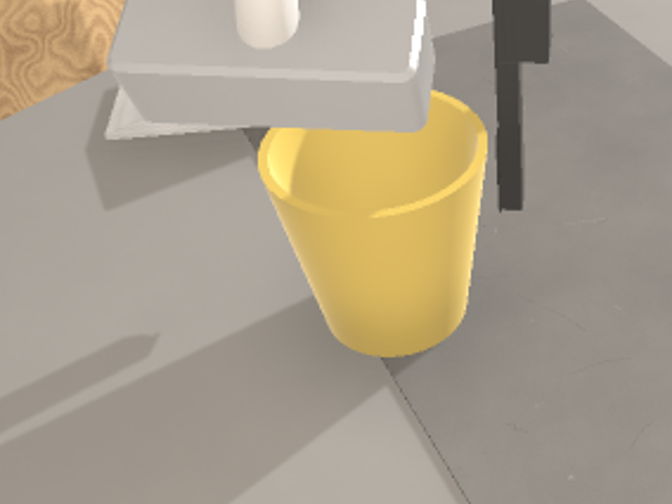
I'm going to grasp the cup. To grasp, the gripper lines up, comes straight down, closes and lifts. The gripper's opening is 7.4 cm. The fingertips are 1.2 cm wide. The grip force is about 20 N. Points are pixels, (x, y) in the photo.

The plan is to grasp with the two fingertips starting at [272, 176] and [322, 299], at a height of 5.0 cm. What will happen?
It slips out as the fingers close.
